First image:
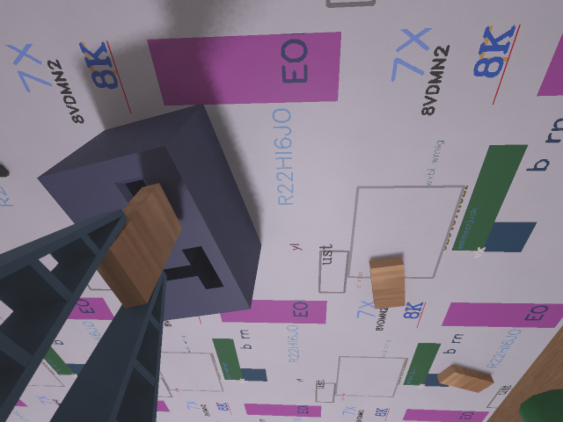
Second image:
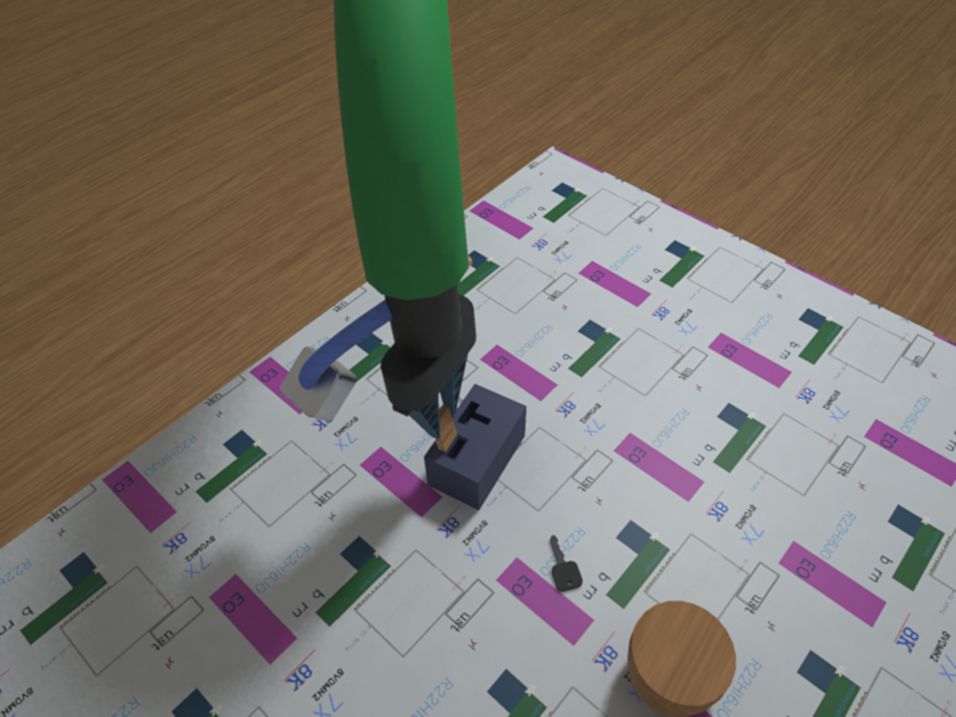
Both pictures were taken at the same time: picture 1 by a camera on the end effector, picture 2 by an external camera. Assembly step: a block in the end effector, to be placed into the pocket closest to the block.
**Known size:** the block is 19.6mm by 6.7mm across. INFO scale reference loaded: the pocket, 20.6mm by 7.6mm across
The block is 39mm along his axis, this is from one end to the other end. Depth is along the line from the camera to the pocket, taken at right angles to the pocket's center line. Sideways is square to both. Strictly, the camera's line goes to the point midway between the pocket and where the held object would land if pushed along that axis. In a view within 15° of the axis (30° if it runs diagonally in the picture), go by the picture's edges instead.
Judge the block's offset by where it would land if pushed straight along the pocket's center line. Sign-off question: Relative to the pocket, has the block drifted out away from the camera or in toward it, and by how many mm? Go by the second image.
Out away from the camera, 5.1 mm

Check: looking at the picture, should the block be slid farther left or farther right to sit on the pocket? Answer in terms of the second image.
Farther right

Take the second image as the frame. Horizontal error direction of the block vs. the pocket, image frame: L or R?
L

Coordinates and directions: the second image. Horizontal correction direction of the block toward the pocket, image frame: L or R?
R

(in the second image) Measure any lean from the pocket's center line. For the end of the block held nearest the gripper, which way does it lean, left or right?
left

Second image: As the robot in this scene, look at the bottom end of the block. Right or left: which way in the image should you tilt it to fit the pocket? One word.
left

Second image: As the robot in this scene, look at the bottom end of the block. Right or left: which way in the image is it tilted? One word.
right
